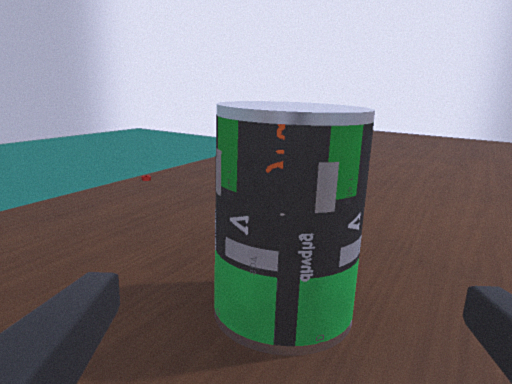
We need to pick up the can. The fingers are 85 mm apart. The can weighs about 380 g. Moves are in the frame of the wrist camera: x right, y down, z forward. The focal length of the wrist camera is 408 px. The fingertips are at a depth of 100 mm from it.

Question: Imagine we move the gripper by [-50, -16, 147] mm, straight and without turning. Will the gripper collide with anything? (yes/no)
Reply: yes

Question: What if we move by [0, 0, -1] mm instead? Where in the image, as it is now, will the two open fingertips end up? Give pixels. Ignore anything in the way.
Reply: [118, 290] and [466, 302]
